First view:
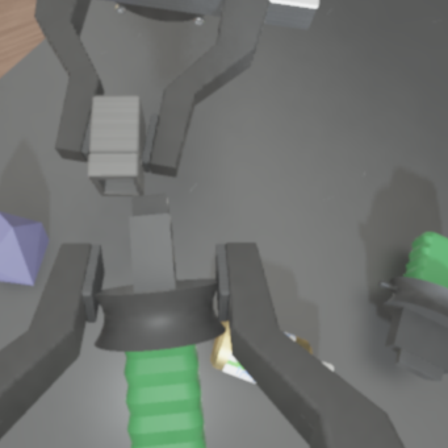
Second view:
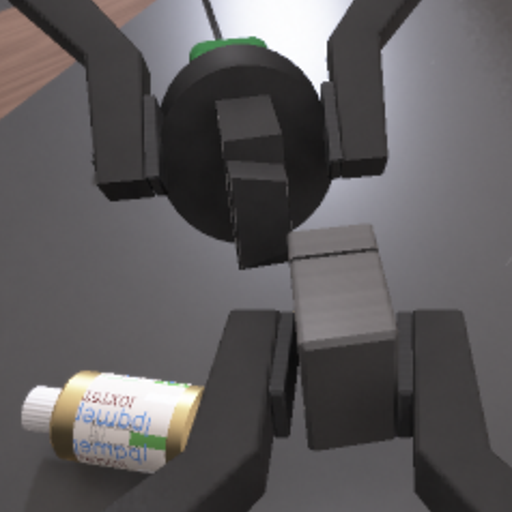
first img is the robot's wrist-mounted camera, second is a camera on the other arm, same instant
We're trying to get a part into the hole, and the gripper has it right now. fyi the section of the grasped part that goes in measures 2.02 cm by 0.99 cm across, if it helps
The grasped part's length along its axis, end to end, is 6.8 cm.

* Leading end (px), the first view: [150, 198]
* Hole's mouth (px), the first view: [117, 187]
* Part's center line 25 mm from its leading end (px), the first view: [157, 286]
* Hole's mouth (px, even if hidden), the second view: [332, 280]
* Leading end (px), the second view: [263, 220]
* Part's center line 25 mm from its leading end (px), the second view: [249, 159]
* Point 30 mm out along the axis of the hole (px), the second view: [317, 184]
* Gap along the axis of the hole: 6 mm
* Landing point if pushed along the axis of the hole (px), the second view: [265, 242]
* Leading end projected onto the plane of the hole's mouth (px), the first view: [151, 177]
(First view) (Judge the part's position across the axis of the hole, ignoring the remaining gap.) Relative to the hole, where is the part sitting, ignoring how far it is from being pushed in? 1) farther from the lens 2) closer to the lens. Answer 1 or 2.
2
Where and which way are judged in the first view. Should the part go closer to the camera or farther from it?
Farther
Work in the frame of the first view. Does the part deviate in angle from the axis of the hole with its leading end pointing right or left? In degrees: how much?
6° left
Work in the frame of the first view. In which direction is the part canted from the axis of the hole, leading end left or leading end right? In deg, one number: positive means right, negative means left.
-6
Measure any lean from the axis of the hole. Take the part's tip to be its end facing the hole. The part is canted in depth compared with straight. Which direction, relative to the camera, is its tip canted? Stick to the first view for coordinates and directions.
Toward the camera
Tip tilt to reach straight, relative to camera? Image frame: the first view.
7° away from the camera.
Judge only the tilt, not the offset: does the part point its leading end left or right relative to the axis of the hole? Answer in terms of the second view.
Right
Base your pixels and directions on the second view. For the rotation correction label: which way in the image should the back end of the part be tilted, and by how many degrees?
Right, 5°
